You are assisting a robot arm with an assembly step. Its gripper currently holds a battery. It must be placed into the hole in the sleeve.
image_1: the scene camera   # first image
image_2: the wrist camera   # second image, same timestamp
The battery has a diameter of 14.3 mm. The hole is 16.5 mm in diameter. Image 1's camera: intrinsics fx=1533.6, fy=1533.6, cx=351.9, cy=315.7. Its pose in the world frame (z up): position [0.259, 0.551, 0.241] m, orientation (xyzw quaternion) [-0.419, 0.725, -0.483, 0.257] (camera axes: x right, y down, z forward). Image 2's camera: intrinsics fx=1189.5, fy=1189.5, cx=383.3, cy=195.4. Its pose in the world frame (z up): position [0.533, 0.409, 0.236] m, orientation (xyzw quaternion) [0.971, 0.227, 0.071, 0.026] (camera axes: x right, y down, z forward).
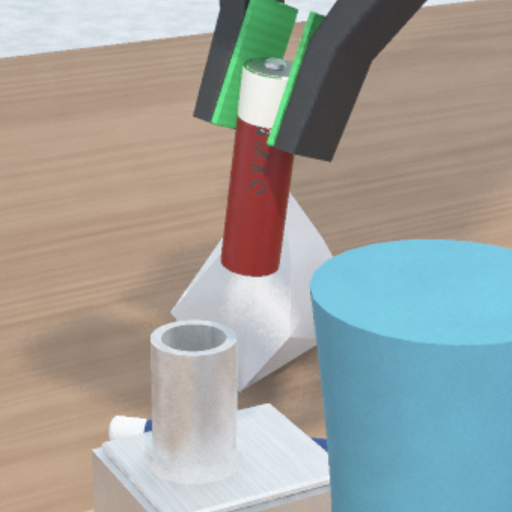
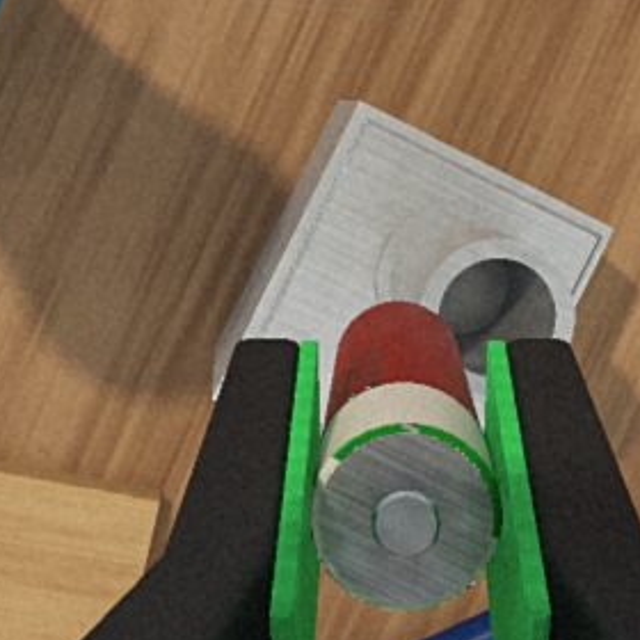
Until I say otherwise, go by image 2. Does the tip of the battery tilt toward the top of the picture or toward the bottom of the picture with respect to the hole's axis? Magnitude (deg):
Up, 1 degree
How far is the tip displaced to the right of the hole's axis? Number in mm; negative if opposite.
-17.0
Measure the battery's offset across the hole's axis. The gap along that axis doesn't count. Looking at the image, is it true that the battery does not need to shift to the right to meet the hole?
No
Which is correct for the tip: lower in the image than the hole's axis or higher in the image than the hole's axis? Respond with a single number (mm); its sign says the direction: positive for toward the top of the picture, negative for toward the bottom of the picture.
-0.2
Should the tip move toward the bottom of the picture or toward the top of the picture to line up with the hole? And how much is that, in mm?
Up, 0.2 mm
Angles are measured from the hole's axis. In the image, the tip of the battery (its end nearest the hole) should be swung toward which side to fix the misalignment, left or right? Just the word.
left
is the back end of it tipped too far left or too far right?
left
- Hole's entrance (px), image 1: (193, 337)
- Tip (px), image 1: (249, 264)
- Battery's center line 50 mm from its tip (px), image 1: (274, 66)
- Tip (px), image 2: (397, 361)
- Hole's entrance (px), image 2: (497, 317)
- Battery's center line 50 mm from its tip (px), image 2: (405, 519)
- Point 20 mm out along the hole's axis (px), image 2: (534, 348)
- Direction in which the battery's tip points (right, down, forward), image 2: [0.00, -0.09, 1.00]
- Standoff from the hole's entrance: 23.9 mm
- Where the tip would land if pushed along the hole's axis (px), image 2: (373, 322)
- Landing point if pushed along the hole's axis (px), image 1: (249, 354)
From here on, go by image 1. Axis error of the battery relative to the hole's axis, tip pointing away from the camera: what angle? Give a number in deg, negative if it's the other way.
4
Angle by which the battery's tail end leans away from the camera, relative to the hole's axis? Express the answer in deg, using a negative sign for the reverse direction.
-4
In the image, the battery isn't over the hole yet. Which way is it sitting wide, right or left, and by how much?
Right, 13.8 mm
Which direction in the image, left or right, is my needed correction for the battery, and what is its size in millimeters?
Left, 13.8 mm
